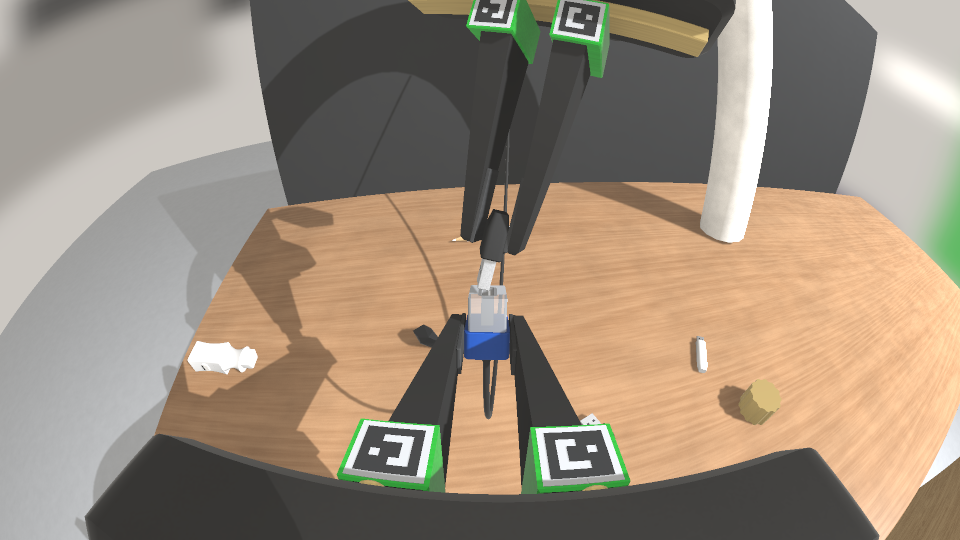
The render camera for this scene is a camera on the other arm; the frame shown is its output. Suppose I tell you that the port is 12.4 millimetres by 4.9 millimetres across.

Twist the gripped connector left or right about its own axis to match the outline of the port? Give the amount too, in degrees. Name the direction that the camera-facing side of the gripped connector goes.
4° left
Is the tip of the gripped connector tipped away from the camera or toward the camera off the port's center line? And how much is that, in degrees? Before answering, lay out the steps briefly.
If it were straight, the gripped connector would be seen about 77° from end-on
It's seen about 72° from end-on
Its back end leans 77 - 72 = 5° toward the camera, so its tip points away from the camera
=> 5° away
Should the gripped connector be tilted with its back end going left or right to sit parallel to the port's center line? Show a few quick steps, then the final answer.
Tip at [482, 284]
20 mm back along its center line: [495, 235]
If it were straight, that would be at [483, 233]
The difference has a component of 11.6 px right
At about 2.64 px/mm, that's 11.6 / 2.64 = 4.4 mm
Its back end leans asin(4.4 / 20) = 13° that way, so its tip points left
=> Left
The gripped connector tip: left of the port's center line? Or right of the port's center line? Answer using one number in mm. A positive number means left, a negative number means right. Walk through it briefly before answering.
Tip at [482, 284], port at [487, 291]
Gap along the axis ≈ 3.0 mm
Pushed straight in, it lands at [482, 292]
Its miss has a component of 5.2 px left
Scale that way ≈ 2.54 px/mm
Offset = 5.2 / 2.54 = 2.0 mm
=> 2.0
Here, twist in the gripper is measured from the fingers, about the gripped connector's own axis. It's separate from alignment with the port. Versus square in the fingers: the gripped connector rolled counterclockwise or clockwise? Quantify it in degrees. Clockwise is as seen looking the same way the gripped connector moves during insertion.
21° counterclockwise
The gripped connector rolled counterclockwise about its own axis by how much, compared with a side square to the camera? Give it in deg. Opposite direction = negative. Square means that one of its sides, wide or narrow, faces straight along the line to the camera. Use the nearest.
6
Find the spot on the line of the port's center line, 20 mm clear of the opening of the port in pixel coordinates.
[488, 241]
